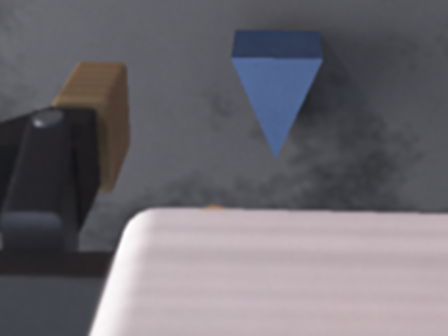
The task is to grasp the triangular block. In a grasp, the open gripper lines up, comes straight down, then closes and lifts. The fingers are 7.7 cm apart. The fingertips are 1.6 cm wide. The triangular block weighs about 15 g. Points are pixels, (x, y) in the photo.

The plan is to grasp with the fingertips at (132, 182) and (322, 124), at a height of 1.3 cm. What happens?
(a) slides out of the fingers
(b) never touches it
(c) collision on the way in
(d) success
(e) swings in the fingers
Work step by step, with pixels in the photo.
Way in: clear.
The fingers overlap it by 1.4 cm from their tips.
They meet a corner or a slope.
That's too steep for friction to hold.
Answer: a
